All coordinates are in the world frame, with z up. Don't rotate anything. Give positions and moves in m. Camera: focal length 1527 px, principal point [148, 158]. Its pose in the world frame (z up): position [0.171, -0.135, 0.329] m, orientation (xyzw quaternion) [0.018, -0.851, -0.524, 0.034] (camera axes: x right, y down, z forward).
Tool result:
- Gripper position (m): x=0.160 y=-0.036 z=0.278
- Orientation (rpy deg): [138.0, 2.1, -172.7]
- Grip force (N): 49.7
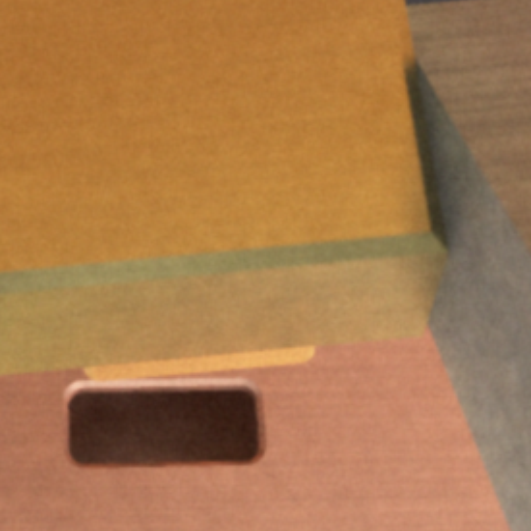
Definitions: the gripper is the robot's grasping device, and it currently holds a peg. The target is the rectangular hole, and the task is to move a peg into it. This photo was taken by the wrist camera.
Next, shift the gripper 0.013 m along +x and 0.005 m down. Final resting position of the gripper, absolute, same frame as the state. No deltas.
x=0.173 y=-0.036 z=0.273
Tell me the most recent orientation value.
[138.0, 2.1, -172.7]
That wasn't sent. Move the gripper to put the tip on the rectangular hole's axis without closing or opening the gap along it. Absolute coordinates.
x=0.160 y=-0.036 z=0.276
